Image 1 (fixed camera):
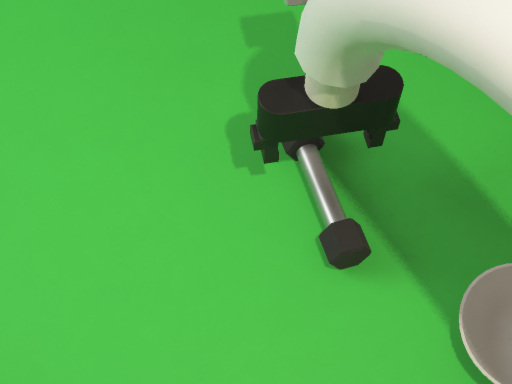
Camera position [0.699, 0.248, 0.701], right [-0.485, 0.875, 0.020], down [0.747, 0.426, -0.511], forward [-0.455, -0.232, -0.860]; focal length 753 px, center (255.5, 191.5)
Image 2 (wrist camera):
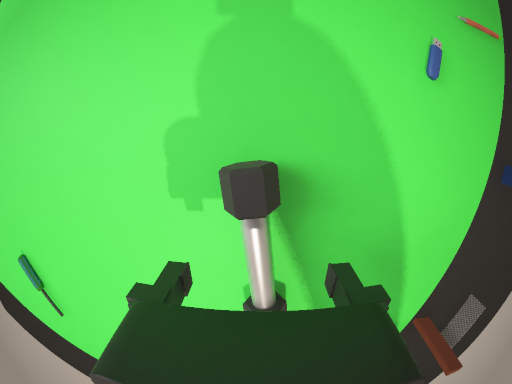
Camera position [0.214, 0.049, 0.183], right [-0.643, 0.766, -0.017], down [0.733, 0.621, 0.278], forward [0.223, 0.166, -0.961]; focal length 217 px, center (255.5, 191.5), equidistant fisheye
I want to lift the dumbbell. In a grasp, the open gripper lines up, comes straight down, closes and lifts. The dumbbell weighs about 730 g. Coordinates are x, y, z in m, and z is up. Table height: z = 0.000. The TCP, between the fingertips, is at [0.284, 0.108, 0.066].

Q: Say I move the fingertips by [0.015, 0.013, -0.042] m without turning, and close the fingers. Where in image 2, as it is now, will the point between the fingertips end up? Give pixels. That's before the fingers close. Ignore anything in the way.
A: [259, 264]

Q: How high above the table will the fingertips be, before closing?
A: 0.024 m

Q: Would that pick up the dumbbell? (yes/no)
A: no
